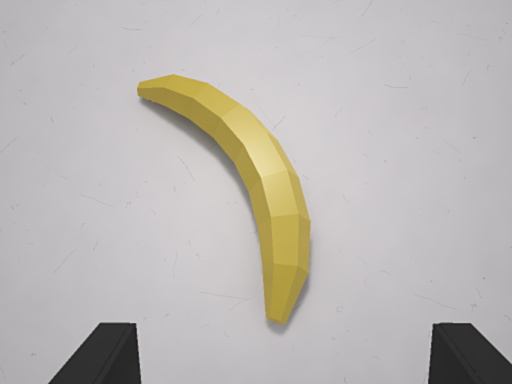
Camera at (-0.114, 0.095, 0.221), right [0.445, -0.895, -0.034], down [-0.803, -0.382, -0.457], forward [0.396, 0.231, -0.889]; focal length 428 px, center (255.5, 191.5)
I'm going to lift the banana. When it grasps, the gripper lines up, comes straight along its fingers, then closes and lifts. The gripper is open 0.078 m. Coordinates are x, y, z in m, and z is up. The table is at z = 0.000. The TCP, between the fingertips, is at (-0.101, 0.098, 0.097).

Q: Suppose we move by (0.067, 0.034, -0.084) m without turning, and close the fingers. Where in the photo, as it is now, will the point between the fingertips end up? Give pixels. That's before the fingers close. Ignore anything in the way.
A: (273, 223)

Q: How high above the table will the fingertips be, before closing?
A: 0.013 m

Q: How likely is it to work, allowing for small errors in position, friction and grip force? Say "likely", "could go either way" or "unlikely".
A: likely
